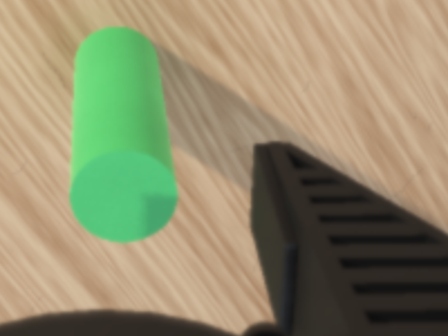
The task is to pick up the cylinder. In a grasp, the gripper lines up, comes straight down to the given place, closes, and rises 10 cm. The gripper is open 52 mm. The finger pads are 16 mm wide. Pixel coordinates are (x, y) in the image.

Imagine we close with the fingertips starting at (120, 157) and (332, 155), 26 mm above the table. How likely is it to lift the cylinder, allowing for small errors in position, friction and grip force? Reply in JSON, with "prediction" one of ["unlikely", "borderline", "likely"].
{"prediction": "unlikely"}
